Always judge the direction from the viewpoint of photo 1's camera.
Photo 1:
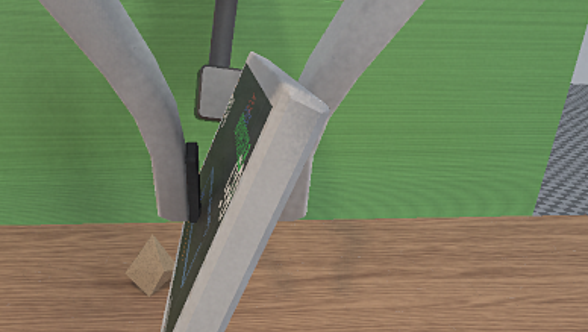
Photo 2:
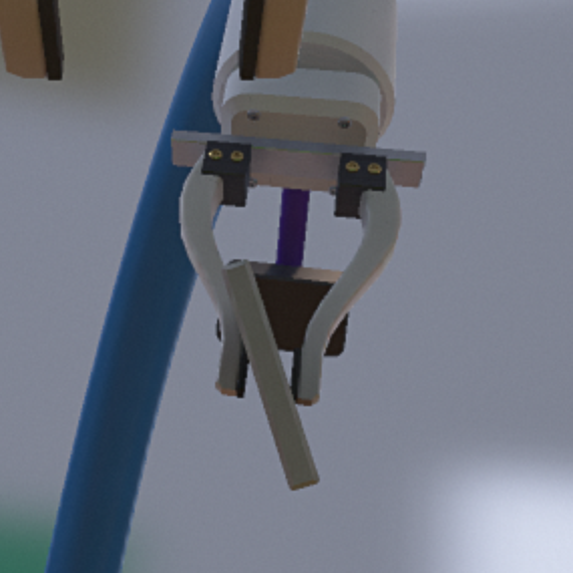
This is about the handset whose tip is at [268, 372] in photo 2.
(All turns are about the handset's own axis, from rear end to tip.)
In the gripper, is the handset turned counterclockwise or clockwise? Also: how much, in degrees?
24 deg clockwise

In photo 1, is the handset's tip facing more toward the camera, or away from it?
away

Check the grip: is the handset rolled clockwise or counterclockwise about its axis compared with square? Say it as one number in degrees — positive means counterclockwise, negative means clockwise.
-24
